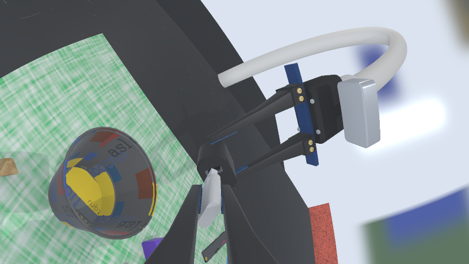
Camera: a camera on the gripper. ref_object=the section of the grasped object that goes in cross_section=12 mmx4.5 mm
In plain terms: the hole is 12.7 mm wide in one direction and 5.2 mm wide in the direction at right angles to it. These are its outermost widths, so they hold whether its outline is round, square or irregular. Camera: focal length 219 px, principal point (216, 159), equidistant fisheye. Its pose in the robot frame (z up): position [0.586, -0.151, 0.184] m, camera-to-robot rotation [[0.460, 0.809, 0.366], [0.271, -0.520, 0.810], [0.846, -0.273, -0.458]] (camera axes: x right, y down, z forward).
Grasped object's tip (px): (210, 176)
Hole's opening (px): (213, 171)
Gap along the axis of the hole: 15 mm
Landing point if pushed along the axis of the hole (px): (211, 166)

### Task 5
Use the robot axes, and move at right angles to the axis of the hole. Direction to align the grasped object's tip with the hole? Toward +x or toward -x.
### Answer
+x

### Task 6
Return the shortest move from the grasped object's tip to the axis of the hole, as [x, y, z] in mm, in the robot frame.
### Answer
[4.4, 0.0, 0.1]

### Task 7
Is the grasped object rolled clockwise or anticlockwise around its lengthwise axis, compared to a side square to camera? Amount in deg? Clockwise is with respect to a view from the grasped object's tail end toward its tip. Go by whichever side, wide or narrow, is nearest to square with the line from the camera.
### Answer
23° clockwise

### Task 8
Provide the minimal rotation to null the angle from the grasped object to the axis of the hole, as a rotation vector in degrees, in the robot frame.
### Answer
[0, 0, 0]

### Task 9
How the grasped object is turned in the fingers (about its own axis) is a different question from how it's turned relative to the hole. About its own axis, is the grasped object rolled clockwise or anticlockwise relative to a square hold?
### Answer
Clockwise

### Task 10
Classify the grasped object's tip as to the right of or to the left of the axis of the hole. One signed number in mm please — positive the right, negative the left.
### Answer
-2

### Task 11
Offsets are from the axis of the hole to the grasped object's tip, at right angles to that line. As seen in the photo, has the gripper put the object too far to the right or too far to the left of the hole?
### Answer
It has put it too far to the left.

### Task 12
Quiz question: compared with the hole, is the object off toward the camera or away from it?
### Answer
Toward it

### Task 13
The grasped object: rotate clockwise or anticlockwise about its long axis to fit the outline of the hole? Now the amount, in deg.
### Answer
40° clockwise

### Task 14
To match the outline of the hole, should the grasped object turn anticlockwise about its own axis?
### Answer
No
